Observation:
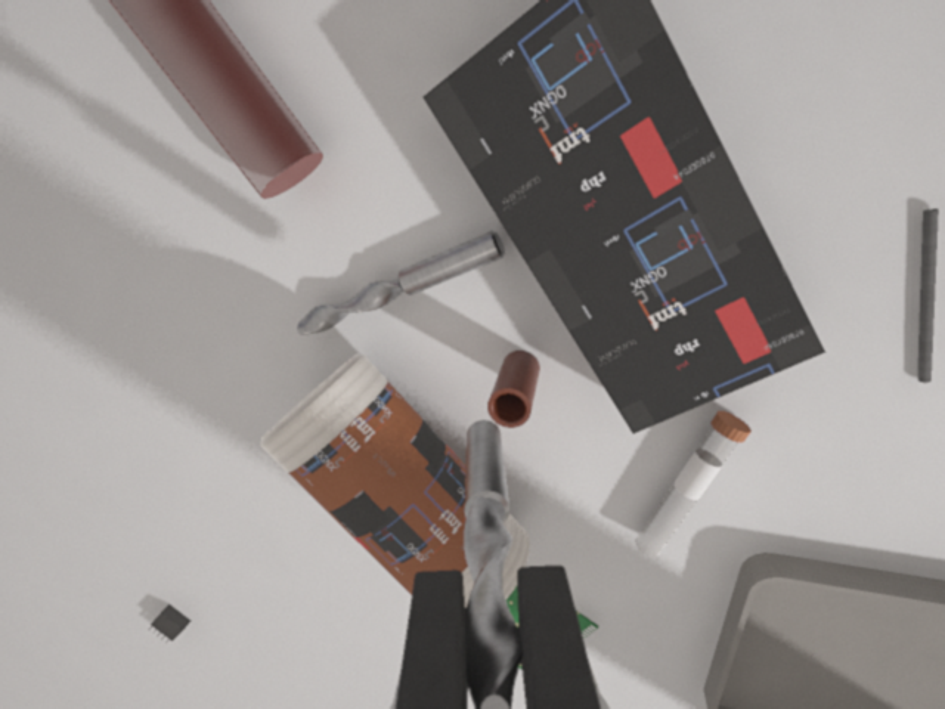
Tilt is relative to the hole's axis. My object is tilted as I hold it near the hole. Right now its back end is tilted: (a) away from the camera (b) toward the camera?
b

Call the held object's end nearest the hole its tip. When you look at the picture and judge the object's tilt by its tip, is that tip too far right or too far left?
The tip is too far left.

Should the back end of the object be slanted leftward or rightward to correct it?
It should be slanted leftward.

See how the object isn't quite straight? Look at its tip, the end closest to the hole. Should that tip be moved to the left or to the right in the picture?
Right

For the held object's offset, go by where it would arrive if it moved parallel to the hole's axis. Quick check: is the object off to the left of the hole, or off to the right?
It's off to the left.

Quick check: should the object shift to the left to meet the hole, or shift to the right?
It should shift to the right.

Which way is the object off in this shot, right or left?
It's off to the left.
